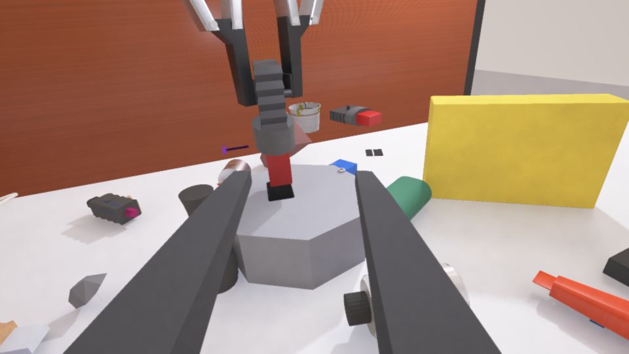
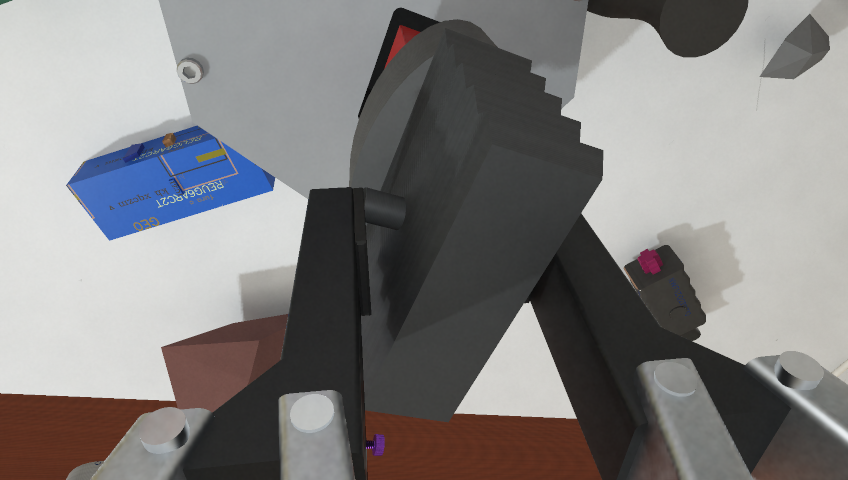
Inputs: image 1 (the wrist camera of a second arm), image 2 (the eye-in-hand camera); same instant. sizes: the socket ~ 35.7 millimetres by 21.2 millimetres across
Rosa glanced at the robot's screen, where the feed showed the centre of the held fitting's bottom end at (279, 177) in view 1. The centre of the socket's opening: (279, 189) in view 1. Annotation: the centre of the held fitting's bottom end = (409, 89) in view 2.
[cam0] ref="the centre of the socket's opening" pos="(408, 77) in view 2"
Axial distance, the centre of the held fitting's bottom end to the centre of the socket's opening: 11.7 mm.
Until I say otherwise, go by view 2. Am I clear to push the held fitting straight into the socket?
Yes. It's lined up and straight, so guide it straight in.
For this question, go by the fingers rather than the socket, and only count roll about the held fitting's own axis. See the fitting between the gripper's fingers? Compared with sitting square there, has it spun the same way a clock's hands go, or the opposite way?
It has spun the same way as a clock's hands, by 21.1°.
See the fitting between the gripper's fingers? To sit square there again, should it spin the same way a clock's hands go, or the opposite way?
It should spin the opposite way to a clock's hands, by 21.1°.
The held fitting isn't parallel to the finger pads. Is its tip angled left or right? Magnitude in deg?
0.0 deg
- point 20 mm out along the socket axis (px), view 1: (276, 167)
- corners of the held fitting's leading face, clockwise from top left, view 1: (268, 171), (287, 168), (292, 183), (271, 186)
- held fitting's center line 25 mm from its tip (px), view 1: (276, 148)
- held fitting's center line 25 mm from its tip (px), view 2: (419, 128)
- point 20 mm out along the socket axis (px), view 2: (416, 104)
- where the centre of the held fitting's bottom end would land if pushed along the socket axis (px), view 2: (405, 74)
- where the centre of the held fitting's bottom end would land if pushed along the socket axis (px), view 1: (281, 189)
